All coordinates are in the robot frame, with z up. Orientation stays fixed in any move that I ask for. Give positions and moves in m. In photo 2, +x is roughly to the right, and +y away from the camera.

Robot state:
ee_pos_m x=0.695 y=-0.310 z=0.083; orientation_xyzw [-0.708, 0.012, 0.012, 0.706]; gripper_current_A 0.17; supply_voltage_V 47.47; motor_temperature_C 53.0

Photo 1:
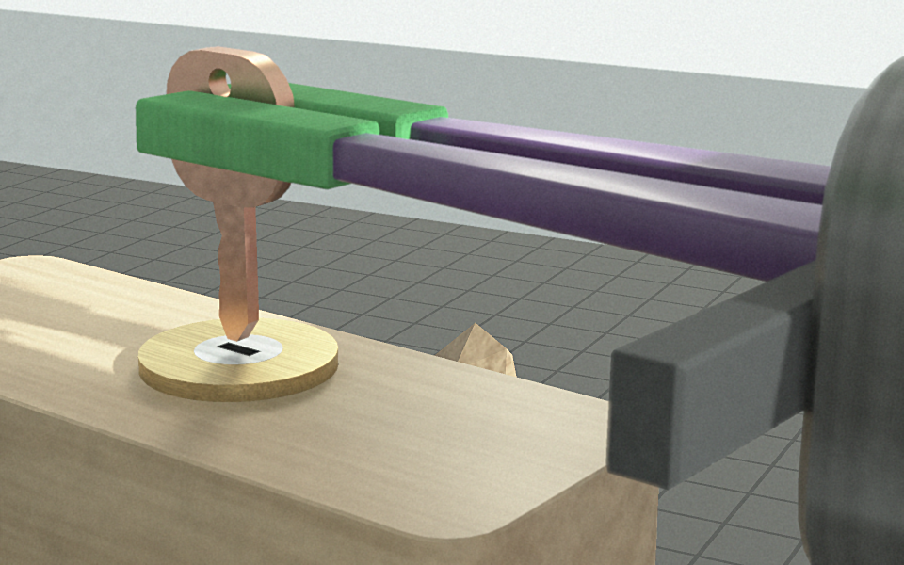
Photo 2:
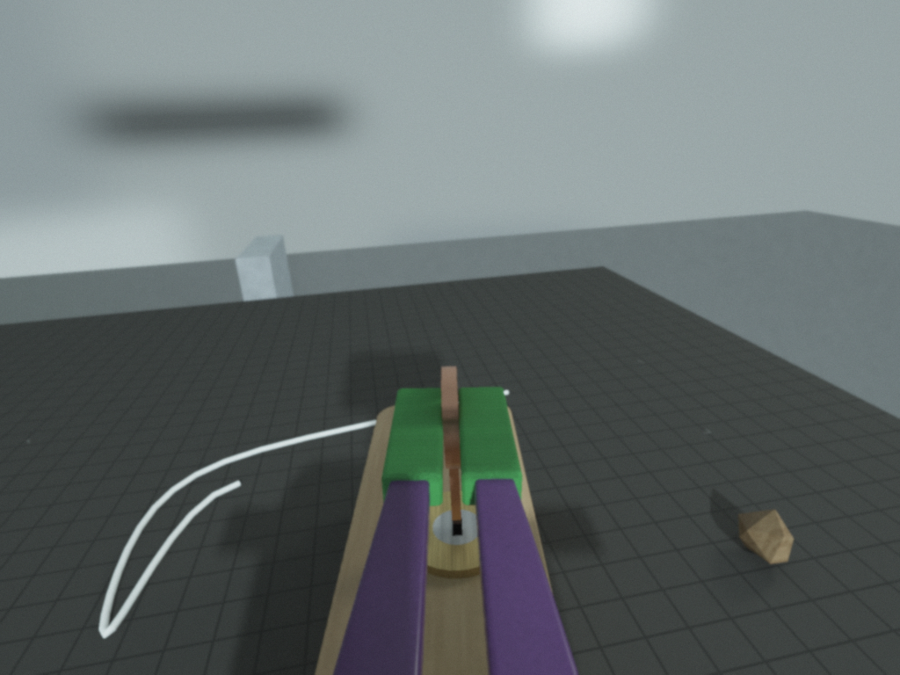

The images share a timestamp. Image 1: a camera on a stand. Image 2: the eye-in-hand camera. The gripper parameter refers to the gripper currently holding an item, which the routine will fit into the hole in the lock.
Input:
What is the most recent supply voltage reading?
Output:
47.47 V
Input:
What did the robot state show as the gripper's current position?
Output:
x=0.695 y=-0.310 z=0.083
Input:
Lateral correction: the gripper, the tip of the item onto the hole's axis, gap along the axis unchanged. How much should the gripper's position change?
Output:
x=0.000 y=0.000 z=0.000
